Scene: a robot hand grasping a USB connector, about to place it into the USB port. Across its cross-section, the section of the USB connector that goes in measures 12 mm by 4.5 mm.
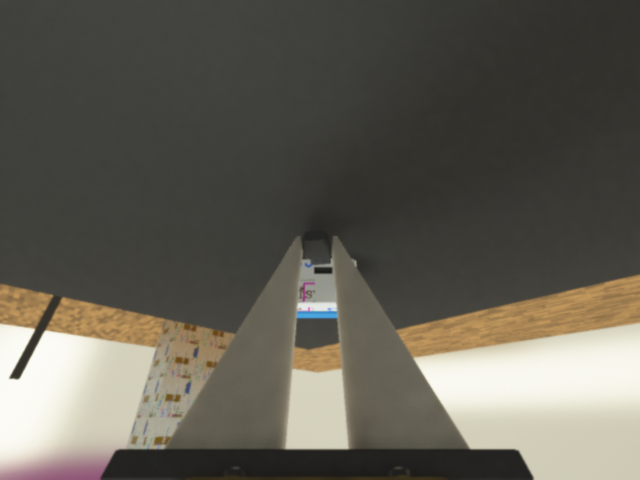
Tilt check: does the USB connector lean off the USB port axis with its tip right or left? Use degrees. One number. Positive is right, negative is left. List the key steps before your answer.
Tip at [321, 261]
20 mm back along its center line: [316, 244]
If it were straight, that would be at [321, 244]
The difference has a component of 4.8 px left
At about 1.75 px/mm, that's 4.8 / 1.75 = 2.7 mm
Its back end leans asin(2.7 / 20) = 8° that way, so its tip points right
Answer: 8

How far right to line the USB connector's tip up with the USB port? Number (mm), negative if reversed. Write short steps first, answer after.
Tip at [321, 261], USB port at [323, 270]
Gap along the axis ≈ 21.4 mm
Pushed straight in, it lands at [321, 276]
Its miss has a component of 1.8 px left
Scale that way ≈ 1.43 px/mm
Offset = 1.8 / 1.43 = 1.3 mm
Answer: 1.3

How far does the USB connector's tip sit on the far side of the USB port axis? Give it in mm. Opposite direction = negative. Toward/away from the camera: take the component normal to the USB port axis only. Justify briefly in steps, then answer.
Tip at [321, 261], USB port at [323, 270]
Gap along the axis ≈ 21.4 mm
Pushed straight in, it lands at [321, 276]
Its miss has a component of 6.1 px to the near side
Scale that way ≈ 1.29 px/mm
Offset = 6.1 / 1.29 = 4.7 mm
Answer: -4.7

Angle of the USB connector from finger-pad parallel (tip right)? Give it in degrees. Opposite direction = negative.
9

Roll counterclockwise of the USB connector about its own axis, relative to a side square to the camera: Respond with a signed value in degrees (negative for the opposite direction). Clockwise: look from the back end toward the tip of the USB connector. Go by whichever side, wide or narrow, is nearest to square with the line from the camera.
-13

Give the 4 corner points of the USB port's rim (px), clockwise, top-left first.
[314, 267], [331, 267], [331, 273], [314, 273]

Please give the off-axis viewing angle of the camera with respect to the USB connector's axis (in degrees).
30°

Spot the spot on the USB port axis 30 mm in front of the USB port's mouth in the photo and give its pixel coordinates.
[323, 248]

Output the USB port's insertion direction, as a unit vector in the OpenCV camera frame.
[0.01, 0.55, 0.84]

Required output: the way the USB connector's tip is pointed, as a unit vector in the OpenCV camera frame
[0.15, 0.54, 0.83]

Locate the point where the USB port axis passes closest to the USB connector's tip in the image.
[323, 255]
